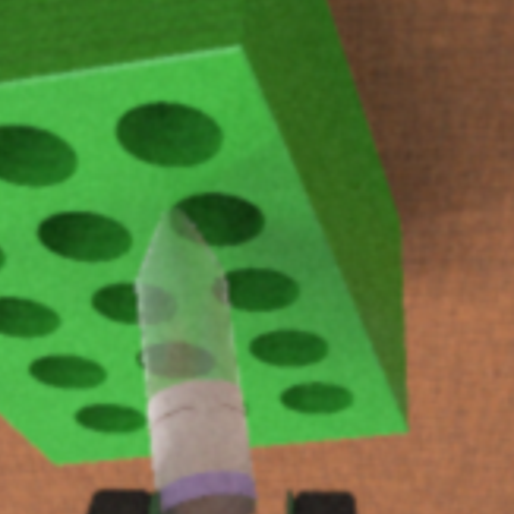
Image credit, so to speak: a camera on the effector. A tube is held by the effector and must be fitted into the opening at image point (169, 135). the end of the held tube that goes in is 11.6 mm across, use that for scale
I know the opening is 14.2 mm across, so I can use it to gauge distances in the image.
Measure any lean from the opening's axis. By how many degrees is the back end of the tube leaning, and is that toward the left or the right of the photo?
11°, toward the right.
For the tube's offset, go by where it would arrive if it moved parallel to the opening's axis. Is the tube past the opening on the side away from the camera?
Yes
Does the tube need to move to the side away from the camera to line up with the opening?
No
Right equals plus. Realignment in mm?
-2 mm
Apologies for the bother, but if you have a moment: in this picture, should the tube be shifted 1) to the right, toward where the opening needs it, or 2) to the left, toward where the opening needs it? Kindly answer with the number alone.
2
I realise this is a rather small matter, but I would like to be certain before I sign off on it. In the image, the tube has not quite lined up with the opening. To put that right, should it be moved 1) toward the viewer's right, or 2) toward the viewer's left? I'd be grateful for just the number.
2
